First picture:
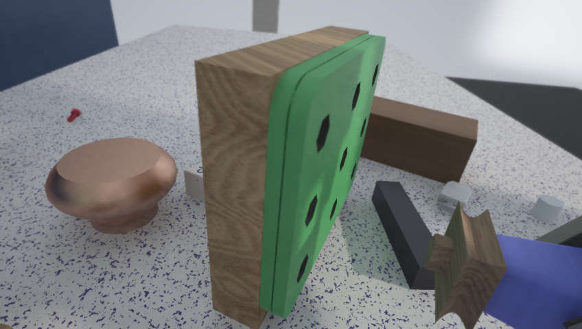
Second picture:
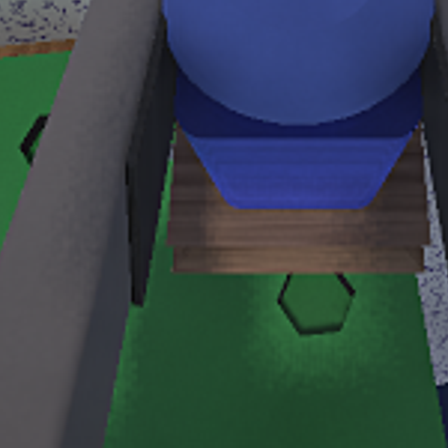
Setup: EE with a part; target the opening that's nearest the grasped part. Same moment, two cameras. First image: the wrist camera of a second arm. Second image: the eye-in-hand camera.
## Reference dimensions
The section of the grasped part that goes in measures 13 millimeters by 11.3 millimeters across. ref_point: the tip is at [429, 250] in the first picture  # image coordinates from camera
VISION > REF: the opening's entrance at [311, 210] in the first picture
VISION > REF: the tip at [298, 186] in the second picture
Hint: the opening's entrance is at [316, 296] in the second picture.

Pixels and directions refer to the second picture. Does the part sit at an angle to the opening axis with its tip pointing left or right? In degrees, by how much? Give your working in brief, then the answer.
Tip at [298, 186]
50 mm back along its center line: [298, 12]
If it were straight, that would be at [298, 12]
The difference has a component of 0.0 px right
At about 8.64 px/mm, that's 0.0 / 8.64 = 0.0 mm
Its rear end leans asin(0.0 / 50) = 0° that way
So: 0 deg
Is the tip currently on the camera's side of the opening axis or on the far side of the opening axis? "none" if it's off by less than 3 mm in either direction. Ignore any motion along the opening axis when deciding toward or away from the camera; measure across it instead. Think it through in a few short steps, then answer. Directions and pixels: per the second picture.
The second picture: tip at [298, 186], opening at [316, 296]
The first picture: tip at [429, 250], opening at [311, 210]
Let g be the gap along the axis, d the offset away from the second picture's camera, and s the offset to the right in the second picture
s ≈ -3.1 mm
In the second picture it looks 14.4 mm out along the axis: 0.3 g + 0.96 d + 0.02 s = 14.4
In the first picture it looks 43.7 mm out along the axis: 0.98 g + 0.11 d - 0.17 s = 43.7
Solving: g = 43.9 mm, d = 1.3 mm
So: none
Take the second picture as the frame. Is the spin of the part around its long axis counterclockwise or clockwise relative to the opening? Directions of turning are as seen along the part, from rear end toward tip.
Clockwise
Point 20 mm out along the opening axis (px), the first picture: [362, 228]
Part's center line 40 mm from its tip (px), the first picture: [564, 296]
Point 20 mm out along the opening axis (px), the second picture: [317, 255]
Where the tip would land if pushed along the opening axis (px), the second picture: [298, 286]
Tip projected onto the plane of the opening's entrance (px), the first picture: [313, 210]
